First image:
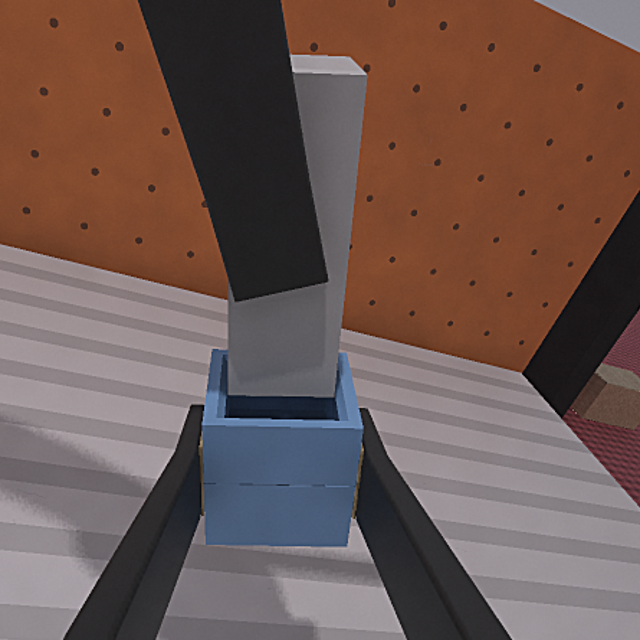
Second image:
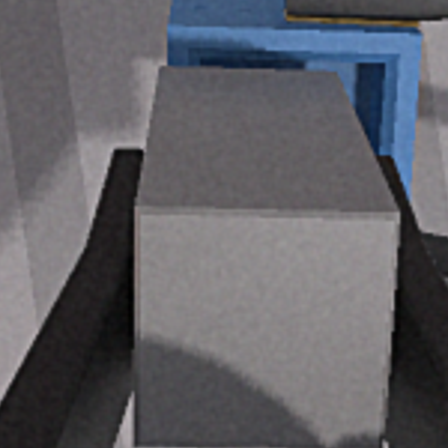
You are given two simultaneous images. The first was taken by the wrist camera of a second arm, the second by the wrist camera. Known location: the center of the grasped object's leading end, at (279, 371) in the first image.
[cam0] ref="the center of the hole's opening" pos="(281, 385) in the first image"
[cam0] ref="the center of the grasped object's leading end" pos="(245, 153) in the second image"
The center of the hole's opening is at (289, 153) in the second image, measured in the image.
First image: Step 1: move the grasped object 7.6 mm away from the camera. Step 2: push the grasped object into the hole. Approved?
Not yet. That move goes the wrong way. Move the grasped object 7.6 mm toward the camera. Then slide it straight in.
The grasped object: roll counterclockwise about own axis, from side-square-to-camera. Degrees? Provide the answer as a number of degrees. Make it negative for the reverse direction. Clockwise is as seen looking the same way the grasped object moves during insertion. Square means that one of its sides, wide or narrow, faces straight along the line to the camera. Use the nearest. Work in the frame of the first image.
3
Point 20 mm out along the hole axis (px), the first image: (284, 321)
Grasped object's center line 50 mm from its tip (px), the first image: (288, 200)
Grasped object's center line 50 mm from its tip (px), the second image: (254, 247)
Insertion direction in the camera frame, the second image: [-0.04, -0.29, 0.96]
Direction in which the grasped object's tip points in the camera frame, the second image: [-0.04, -0.29, 0.96]
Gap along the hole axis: 0.1 mm
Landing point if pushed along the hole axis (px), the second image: (245, 153)
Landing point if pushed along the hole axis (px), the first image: (279, 372)
